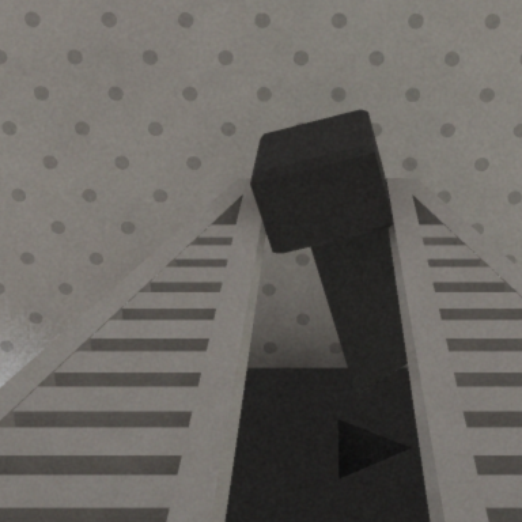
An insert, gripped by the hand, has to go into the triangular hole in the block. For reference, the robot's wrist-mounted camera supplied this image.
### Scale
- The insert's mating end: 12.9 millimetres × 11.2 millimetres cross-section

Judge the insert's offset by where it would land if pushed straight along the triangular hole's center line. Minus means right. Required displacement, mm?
2.1 mm
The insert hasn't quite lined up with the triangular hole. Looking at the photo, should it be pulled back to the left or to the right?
It should be pulled back to the left.
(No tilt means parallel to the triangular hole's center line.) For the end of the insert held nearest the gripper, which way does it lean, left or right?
left
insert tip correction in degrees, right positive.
-15
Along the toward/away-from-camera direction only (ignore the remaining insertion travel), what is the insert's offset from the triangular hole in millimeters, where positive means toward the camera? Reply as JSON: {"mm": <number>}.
{"mm": -4.3}
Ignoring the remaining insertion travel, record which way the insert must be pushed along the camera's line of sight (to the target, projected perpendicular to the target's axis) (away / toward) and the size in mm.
Toward, 4.3 mm
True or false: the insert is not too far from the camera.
False
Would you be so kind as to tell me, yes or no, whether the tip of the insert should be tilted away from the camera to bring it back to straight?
No
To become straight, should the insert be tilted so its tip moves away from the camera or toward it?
It should be tilted so its tip moves toward the camera.
